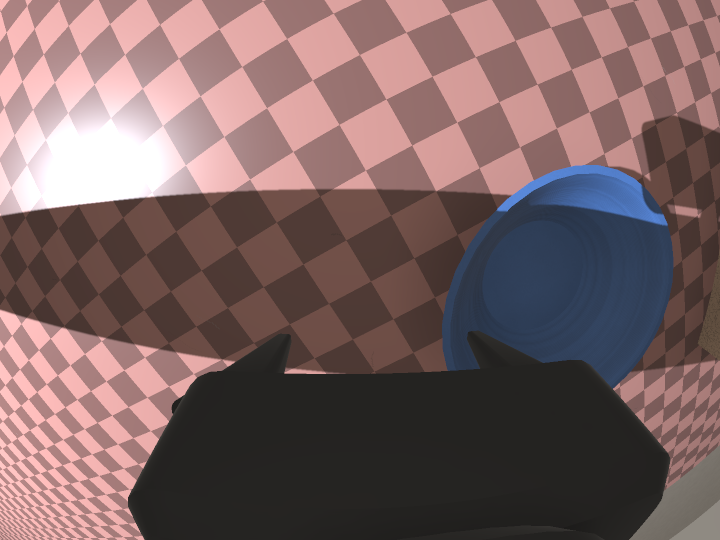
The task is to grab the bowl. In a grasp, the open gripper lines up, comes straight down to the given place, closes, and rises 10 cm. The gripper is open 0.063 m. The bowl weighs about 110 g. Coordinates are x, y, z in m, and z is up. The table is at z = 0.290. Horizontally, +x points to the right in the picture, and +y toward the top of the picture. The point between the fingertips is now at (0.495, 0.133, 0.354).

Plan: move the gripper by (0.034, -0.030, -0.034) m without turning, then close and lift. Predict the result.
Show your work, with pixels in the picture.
Open fingertips: (380, 356) and (504, 351)
Their height above the table: 0.030 m
Way in: clear.
The fingers overlap it by 0.019 m from their tips.
Width at the pads: 0.018 m
Once gripped, the pads press on it about 30° from head-on.
Weight: about 110 g
Center of mass: (550, 289), 0.058 m horizontally from the middle of where it's gripped
That's more twist than the pads can resist.
Answer: It swings in the fingers, since they grip too far from its center of mass.

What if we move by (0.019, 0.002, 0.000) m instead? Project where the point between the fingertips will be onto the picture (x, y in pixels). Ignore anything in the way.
(435, 333)

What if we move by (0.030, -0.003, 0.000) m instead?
(462, 342)

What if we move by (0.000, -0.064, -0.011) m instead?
(375, 443)

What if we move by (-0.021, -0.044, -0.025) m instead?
(329, 392)

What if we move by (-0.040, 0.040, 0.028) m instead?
(229, 251)

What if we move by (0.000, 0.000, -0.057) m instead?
(372, 280)

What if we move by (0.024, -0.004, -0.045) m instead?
(424, 297)
